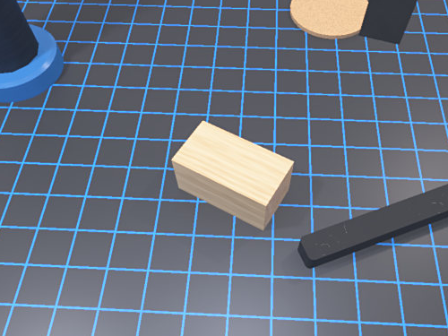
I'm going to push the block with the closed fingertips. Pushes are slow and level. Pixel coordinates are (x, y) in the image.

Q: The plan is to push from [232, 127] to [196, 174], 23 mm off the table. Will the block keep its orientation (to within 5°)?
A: No

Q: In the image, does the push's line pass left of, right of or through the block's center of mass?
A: Left of it

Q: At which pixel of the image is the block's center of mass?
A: [233, 175]

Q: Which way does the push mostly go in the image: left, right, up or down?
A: down
